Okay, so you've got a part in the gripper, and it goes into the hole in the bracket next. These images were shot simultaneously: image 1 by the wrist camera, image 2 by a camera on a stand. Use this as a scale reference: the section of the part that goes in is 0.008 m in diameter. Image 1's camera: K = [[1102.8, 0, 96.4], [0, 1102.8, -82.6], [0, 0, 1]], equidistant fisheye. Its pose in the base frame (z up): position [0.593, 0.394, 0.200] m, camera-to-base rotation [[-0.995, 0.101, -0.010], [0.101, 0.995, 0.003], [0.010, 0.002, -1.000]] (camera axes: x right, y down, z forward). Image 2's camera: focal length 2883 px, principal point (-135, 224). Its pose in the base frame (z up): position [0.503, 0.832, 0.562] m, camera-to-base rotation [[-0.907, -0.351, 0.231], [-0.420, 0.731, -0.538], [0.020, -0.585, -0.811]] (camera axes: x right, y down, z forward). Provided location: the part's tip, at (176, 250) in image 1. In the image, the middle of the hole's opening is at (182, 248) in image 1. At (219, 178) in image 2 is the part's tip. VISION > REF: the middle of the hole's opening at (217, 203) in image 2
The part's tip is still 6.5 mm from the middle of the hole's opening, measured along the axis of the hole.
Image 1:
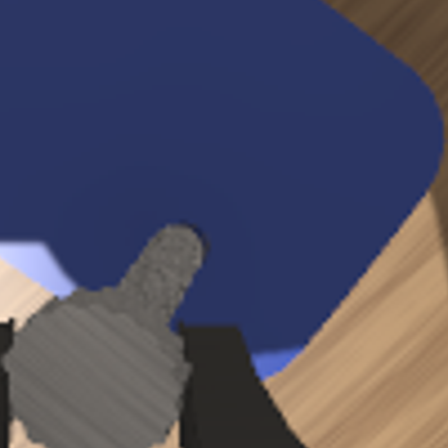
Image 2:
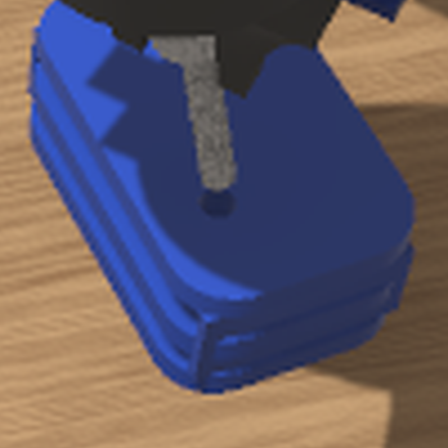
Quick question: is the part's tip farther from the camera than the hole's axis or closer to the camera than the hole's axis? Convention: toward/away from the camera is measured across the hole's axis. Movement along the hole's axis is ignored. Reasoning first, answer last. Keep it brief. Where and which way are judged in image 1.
Image 1: tip at (176, 250), hole at (182, 248)
Image 2: tip at (219, 178), hole at (217, 203)
Let g be the gap along the axis, d the offset away from image 1's camera, and s the offset to the right in image 1
s ≈ -0.9 mm
In image 1 it looks 0.0 mm out along the axis: 0.31 g + 0.95 d + 0.01 s = 0.0
In image 2 it looks 5.6 mm out along the axis: 0.6 g - 0.8 d - 0.02 s = 5.6
Solving: g = 6.5 mm, d = -2.1 mm
Answer: Closer

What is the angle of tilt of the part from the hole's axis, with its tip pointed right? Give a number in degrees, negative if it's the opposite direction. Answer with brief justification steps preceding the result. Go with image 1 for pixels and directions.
Tip at (176, 250)
50 mm back along its center line: (90, 387)
If it were straight, that would be at (216, 392)
The difference has a component of 120.0 px left
At about 9.79 px/mm, that's 120.0 / 9.79 = 12.3 mm
Its back end leans asin(12.3 / 50) = 14° that way, so its tip points right
Answer: 14

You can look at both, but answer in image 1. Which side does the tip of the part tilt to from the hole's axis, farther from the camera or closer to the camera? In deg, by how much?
Farther, 4°

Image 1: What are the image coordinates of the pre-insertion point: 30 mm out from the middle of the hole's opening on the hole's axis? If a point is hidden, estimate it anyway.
(203, 317)

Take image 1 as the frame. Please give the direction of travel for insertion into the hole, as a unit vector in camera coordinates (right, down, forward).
[-0.01, 0.00, 1.00]

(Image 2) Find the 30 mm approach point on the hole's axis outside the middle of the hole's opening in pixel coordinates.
(234, 121)

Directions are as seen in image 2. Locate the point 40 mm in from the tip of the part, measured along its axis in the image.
(198, 50)

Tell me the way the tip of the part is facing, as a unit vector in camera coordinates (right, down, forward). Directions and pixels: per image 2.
[0.20, 0.67, 0.71]

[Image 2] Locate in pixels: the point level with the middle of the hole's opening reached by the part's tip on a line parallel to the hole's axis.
(215, 195)

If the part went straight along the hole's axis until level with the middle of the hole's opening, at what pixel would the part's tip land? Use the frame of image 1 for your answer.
(173, 237)

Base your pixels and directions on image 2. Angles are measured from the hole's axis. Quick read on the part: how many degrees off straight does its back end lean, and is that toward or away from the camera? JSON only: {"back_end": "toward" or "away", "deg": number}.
{"back_end": "away", "deg": 5}
